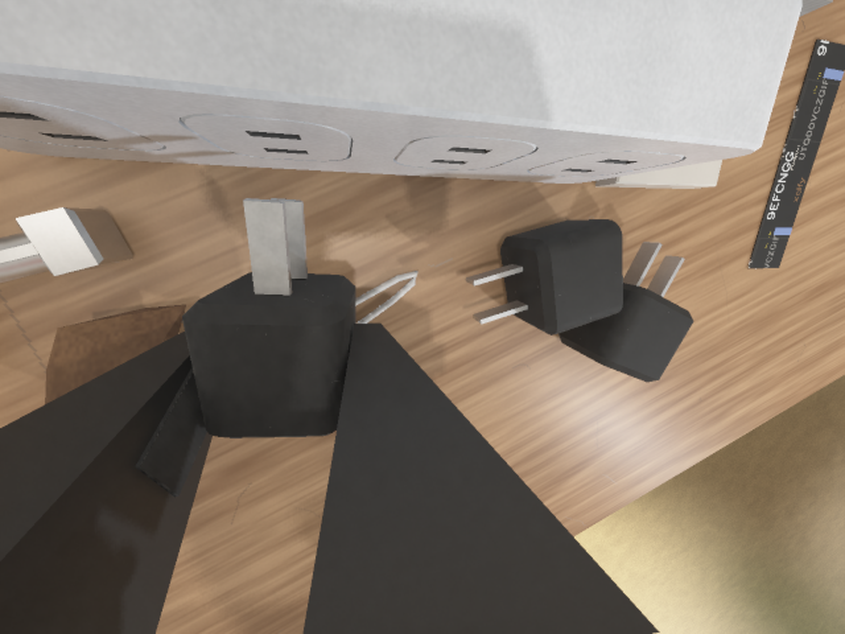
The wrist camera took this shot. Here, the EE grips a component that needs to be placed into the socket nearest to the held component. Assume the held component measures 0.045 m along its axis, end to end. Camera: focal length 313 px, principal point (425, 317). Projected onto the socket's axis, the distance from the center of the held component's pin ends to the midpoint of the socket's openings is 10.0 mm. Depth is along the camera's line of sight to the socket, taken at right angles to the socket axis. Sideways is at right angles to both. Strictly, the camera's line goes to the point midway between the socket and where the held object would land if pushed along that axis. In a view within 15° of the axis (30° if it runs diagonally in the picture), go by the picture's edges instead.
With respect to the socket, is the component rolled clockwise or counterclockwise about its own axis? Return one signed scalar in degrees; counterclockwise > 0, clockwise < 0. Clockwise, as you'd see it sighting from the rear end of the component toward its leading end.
7.8

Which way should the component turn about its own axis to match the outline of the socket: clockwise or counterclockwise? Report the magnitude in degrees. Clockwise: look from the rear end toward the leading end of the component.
7.8 degrees clockwise

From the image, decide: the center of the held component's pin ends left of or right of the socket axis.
left

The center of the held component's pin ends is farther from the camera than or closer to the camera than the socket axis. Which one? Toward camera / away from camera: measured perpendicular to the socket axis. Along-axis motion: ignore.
closer

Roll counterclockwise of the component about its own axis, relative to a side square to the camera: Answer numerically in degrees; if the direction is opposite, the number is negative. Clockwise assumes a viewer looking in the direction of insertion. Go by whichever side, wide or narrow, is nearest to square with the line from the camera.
17.6

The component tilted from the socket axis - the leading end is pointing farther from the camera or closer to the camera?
closer

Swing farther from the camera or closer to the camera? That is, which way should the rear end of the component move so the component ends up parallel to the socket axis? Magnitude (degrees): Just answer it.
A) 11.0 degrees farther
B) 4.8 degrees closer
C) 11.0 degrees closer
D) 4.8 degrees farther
B

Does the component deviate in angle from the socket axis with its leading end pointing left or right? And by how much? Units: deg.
1.4 degrees right

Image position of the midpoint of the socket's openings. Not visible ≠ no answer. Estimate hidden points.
(281, 144)

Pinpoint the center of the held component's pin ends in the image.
(276, 199)

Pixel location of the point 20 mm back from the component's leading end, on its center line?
(285, 299)

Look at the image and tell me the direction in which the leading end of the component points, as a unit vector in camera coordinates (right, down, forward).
[0.07, -0.93, -0.35]

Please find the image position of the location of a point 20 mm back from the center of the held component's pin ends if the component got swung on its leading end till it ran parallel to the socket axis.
(288, 301)

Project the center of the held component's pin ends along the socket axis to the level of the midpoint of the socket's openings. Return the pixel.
(269, 140)

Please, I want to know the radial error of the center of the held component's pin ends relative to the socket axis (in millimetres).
2.9
